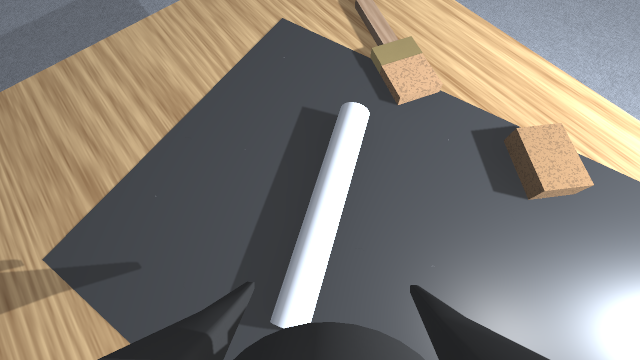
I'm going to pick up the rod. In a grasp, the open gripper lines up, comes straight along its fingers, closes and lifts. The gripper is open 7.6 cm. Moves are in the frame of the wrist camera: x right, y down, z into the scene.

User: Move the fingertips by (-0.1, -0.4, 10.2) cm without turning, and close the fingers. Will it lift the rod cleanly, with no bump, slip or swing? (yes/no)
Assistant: yes
